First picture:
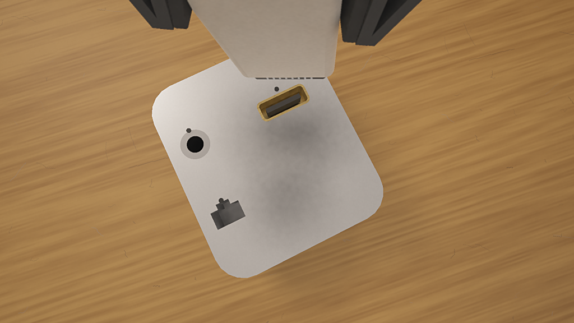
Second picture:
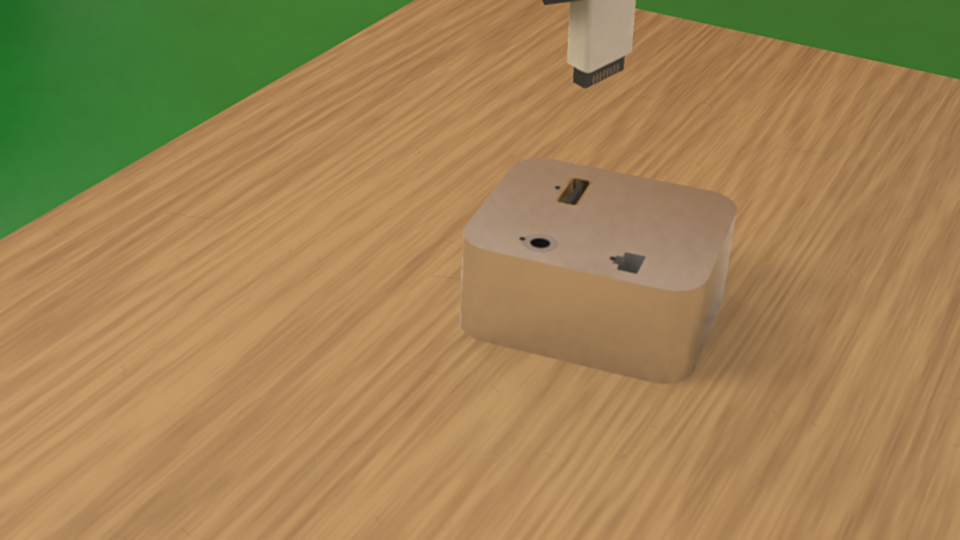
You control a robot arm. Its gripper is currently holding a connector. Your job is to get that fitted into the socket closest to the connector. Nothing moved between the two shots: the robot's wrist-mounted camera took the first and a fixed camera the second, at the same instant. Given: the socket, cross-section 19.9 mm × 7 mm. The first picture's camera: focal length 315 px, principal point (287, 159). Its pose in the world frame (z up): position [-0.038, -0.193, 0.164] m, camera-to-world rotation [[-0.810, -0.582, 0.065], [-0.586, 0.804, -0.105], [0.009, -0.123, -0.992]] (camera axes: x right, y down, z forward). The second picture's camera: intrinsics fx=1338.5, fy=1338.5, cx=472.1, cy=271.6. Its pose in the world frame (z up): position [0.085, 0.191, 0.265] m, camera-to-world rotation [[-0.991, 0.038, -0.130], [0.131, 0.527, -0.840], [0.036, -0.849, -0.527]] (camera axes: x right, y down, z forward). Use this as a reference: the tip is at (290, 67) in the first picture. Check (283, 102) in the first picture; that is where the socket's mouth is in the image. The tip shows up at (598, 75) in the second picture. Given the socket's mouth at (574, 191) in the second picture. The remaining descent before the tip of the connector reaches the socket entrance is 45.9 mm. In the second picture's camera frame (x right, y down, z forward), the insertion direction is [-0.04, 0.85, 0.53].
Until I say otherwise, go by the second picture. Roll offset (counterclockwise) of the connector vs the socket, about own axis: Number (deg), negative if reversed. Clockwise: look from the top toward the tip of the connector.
-28
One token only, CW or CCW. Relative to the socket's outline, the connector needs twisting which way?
CCW
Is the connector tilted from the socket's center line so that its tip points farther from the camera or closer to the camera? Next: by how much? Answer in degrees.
farther, 8 deg
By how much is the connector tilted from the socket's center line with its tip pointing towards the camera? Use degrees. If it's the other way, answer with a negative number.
-8
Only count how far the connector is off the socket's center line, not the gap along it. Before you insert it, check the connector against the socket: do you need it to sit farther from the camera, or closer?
Farther
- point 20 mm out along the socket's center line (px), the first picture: (283, 85)
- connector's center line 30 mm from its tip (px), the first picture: (272, 7)
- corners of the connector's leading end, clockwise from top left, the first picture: (255, 55), (326, 55), (326, 79), (254, 79)
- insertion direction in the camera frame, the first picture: [-0.01, 0.12, 0.99]
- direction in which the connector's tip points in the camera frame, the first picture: [0.11, 0.06, 0.99]
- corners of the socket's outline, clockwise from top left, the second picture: (572, 177), (591, 181), (575, 205), (556, 201)
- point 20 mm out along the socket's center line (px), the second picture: (578, 141)
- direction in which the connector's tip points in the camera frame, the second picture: [0.01, 0.78, 0.63]
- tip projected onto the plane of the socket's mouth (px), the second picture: (587, 194)
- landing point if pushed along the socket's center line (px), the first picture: (288, 113)
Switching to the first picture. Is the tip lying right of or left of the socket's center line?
right
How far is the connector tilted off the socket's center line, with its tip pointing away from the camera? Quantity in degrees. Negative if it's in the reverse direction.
4
